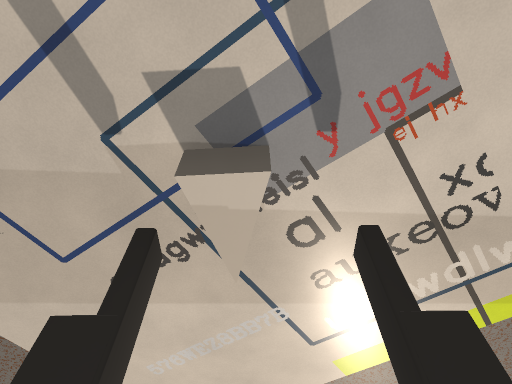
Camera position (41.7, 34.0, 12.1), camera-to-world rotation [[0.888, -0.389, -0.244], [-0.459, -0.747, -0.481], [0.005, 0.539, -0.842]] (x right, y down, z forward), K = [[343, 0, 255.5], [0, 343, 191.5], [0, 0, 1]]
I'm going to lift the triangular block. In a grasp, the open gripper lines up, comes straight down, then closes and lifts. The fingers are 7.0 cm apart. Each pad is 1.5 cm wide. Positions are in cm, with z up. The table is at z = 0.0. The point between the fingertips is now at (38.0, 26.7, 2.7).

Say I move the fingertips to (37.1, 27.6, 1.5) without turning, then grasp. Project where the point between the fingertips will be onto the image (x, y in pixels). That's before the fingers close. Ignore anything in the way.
(225, 213)

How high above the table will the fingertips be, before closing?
1.5 cm

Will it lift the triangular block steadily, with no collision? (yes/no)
yes
